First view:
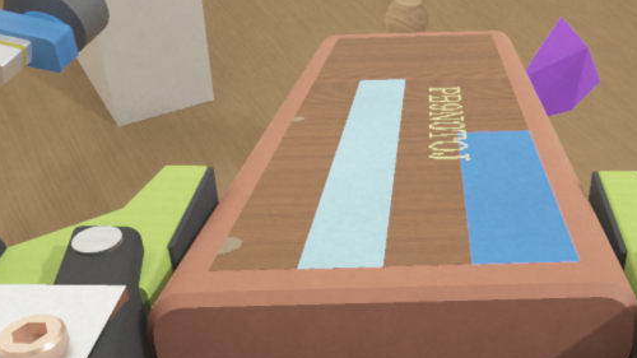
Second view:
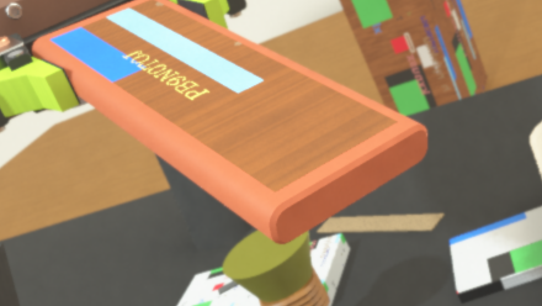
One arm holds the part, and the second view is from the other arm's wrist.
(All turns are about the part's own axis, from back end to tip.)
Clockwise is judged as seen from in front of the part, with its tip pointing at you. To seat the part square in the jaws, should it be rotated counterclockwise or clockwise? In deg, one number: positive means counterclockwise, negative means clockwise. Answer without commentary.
2
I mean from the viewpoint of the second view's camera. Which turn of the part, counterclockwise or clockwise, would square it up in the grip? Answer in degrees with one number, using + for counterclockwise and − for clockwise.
2
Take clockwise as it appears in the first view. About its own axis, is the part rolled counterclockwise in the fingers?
yes
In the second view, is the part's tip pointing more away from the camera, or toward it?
toward
